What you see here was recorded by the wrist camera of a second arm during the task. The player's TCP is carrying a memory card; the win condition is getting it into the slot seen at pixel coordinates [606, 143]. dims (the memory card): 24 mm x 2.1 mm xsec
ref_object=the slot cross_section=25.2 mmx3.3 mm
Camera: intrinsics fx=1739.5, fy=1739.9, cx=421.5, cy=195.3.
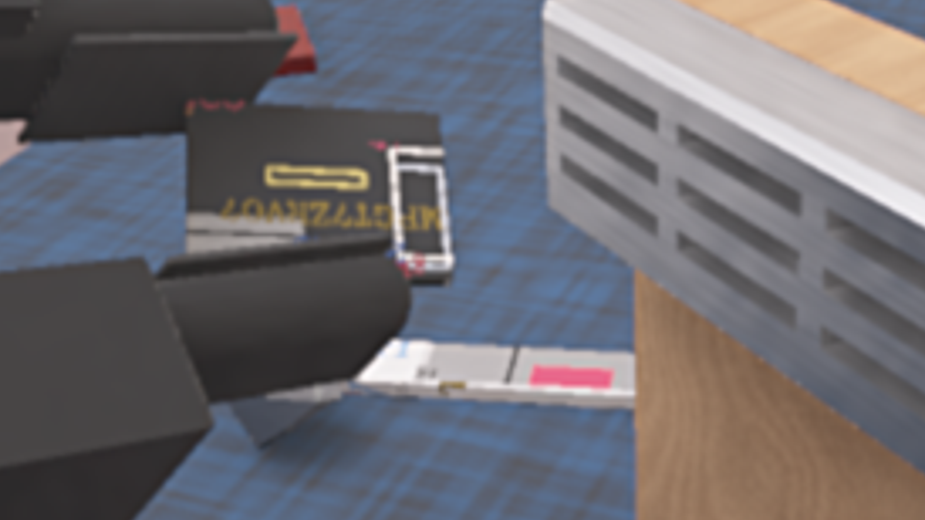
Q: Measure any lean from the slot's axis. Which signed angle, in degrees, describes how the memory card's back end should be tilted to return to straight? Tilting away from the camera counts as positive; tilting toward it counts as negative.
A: -10°
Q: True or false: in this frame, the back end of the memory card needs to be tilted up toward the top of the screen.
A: False
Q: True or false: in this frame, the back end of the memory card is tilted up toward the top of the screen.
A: True
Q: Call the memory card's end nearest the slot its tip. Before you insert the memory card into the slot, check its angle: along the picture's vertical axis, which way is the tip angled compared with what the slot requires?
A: Down
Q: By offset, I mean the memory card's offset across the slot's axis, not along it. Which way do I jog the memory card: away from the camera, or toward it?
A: away
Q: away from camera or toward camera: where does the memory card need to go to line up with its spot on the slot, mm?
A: away from camera, 11 mm
